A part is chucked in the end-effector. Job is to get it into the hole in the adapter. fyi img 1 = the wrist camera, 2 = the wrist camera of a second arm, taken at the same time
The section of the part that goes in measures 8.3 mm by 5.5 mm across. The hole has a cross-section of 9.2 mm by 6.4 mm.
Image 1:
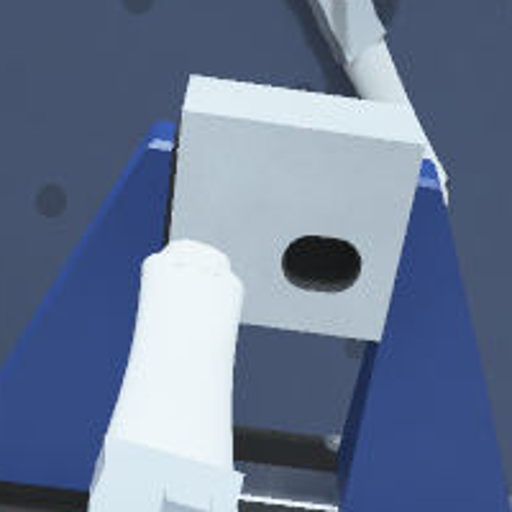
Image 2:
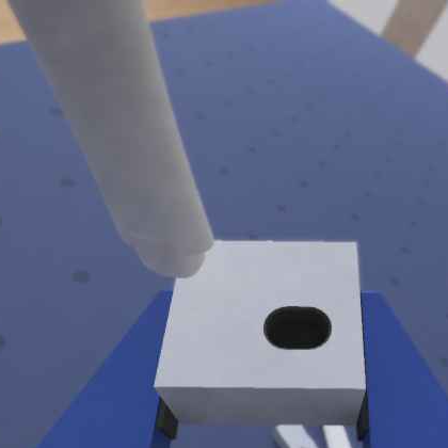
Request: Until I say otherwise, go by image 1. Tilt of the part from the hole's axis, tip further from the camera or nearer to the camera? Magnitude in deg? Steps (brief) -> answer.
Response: Tip at (196, 259)
30 mm back along its center line: (178, 388)
If it were straight, that would be at (178, 384)
The difference has a component of 4.2 px further from the camera
At about 9.57 px/mm, that's 4.2 / 9.57 = 0.4 mm
Its tail end leans asin(0.4 / 30) = 1° that way, so its tip points nearer to the camera
So: Nearer, 1°
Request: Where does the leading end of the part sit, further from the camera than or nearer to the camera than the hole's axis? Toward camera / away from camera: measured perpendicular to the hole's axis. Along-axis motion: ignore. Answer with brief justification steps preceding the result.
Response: Image 1: tip at (196, 259), hole at (321, 264)
Image 2: tip at (177, 264), hole at (297, 327)
Let g be the gap along the axis, d the offset away from image 1's camera, and s the offset to the right in image 1
s ≈ -15.0 mm
In image 1 it looks -2.1 mm out along the axis: 0.38 g + 0.92 d + 0.13 s = -2.1
In image 2 it looks 8.7 mm out along the axis: 0.48 g - 0.87 d + 0.07 s = 8.7
Solving: g = 11.4 mm, d = -4.9 mm
So: Nearer
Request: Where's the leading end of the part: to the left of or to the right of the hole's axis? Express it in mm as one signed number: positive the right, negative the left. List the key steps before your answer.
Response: Tip at (196, 259), hole at (321, 264)
Gap along the axis ≈ 11.2 mm
Pushed straight in, it lands at (201, 224)
Its miss has a component of 121.0 px to the left
Scale that way ≈ 8.07 px/mm
Offset = 121.0 / 8.07 = 15.0 mm
So: -15.0
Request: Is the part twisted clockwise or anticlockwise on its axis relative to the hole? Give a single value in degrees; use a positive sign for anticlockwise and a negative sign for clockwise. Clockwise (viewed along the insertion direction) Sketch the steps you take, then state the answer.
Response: Across its tip, its midline runs from (170, 251) to (221, 267)
Matched to the hole, that would run from (169, 256) to (222, 263)
So it's rolled about 10° clockwise
So: -10
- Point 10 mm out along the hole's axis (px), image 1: (324, 297)
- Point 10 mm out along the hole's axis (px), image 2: (296, 289)
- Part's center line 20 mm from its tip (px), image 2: (128, 138)
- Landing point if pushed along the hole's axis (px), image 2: (194, 309)
